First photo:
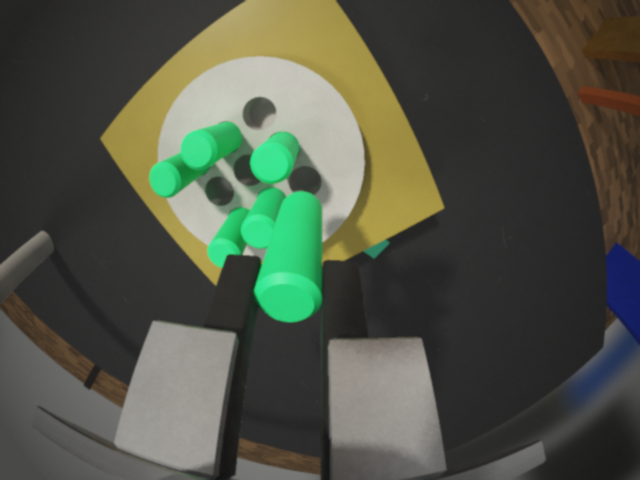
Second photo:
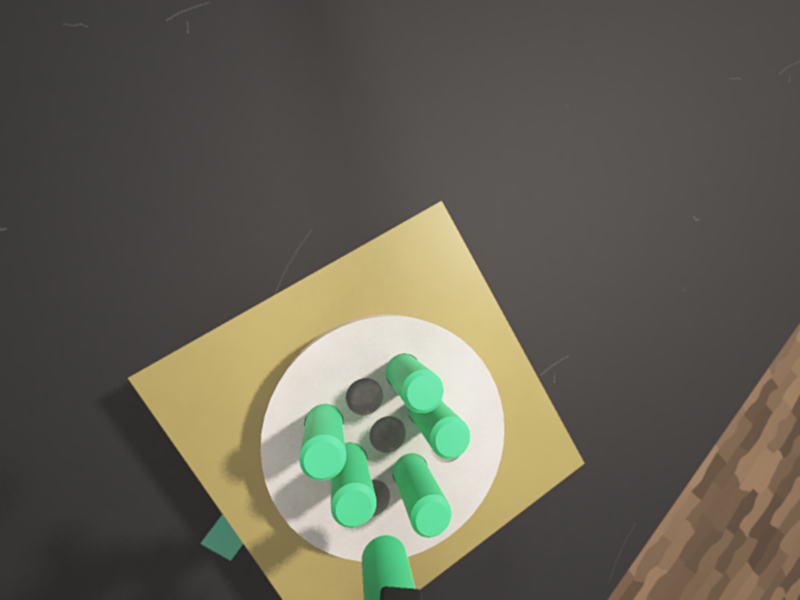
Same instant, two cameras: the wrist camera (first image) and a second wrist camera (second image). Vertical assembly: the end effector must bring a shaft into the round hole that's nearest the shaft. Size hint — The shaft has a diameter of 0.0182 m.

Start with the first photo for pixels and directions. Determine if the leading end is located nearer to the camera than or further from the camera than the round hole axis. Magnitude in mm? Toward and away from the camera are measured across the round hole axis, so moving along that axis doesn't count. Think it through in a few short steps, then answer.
The first photo: leading end at [301, 209], round hole at [305, 182]
The second photo: leading end at [383, 554], round hole at [371, 498]
Let g be the gap along the axis, d the offset away from the first photo's camera, and s the offset to the right in the first photo
s ≈ 0.1 mm
In the first photo it looks 12.0 mm out along the axis: 0.29 g + 0.96 d = 12.0
In the second photo it looks 20.8 mm out along the axis: 0.51 g - 0.3 d + 0.81 s = 20.8
Solving: g = 40.7 mm, d = 0.2 mm
So: Further, 0.2 mm
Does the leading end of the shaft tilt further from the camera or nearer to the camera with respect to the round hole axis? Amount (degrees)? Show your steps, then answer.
If it were straight, the shaft would be seen about 23° from end-on
It's seen about 26° from end-on
Its rear end leans 26 - 23 = 3° further from the camera, so its leading end points nearer to the camera
So: Nearer, 3°
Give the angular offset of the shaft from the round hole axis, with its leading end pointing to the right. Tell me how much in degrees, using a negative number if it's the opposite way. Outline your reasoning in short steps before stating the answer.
Leading end at [301, 209]
50 mm back along its center line: [289, 285]
If it were straight, that would be at [293, 279]
The difference has a component of 3.5 px to the left
At about 3.58 px/mm, that's 3.5 / 3.58 = 1.0 mm
Its rear end leans asin(1.0 / 50) = 1° that way, so its leading end points to the right
So: 1
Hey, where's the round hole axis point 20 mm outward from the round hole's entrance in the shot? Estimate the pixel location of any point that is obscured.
[303, 193]
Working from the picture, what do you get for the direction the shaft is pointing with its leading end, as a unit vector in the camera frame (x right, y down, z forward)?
[0.01, -0.53, 0.85]
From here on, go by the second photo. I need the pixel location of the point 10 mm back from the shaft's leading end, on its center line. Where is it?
[386, 572]
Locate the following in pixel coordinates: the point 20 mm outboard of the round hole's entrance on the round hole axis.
[377, 522]
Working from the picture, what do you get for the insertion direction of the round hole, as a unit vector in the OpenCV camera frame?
[-0.20, -0.02, 0.98]
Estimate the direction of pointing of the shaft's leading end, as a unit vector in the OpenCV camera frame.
[-0.15, 0.01, 0.99]
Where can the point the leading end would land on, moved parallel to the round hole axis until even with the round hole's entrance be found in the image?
[371, 498]
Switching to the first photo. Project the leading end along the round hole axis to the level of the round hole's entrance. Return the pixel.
[305, 182]
